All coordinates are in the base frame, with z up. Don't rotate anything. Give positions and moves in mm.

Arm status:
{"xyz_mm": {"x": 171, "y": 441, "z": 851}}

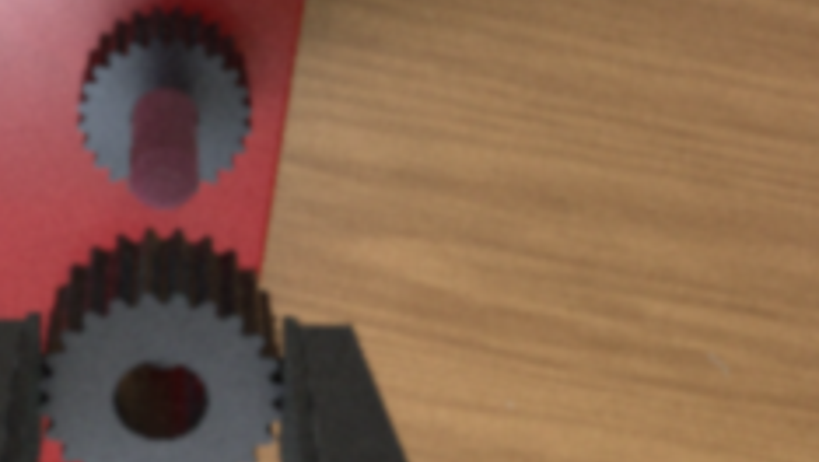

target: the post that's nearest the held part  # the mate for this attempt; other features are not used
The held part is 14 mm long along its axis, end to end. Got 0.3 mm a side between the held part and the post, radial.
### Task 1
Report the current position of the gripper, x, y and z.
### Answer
{"x": 171, "y": 441, "z": 851}

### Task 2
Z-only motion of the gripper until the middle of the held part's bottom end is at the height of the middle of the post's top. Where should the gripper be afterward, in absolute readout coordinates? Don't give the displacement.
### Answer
{"x": 171, "y": 441, "z": 817}

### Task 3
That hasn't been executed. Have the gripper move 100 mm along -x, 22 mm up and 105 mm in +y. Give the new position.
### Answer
{"x": 71, "y": 546, "z": 873}
